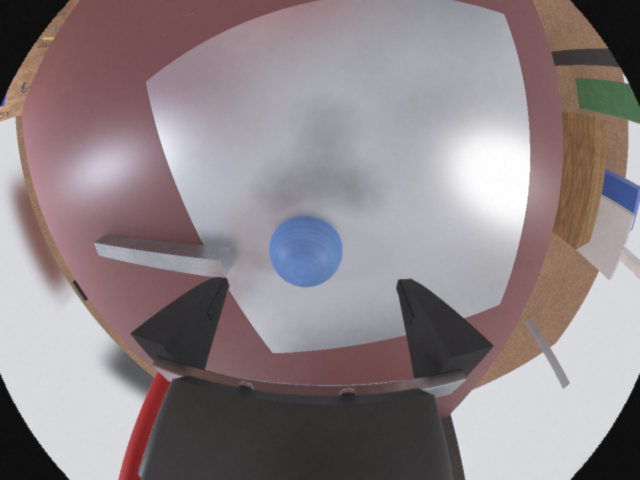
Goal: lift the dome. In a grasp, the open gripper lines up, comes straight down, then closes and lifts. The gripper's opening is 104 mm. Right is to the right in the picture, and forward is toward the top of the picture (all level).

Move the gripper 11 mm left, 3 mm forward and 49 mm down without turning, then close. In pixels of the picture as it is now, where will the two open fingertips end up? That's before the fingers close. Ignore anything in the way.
[238, 240] and [367, 240]

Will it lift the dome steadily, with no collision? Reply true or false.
false
